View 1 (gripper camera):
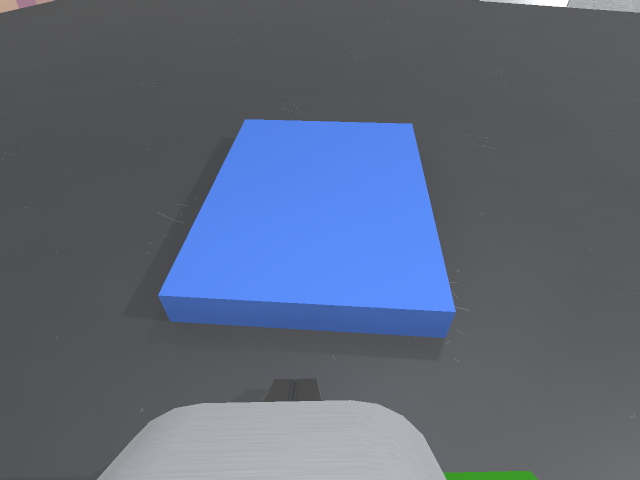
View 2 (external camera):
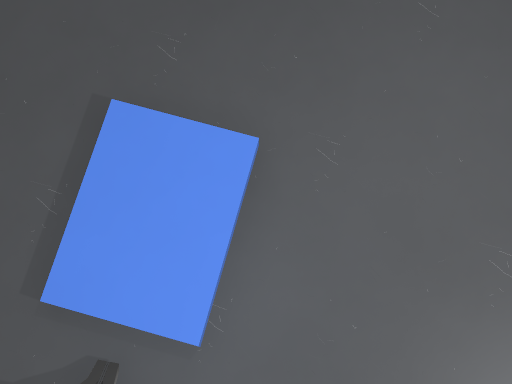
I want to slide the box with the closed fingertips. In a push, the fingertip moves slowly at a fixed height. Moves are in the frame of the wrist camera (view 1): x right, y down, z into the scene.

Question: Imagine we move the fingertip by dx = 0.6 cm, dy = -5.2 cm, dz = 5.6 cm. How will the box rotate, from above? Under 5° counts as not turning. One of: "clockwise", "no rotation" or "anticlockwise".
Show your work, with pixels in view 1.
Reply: The push goes from (295, 392) to (312, 261).
In view 1, it goes mostly up.
The center of mass is at (319, 199). Projected to the push's height, it's at (319, 204).
The push's line passes through the center of mass.
Pushing up, through the center of mass, slides it with almost no turn.
Answer: no rotation
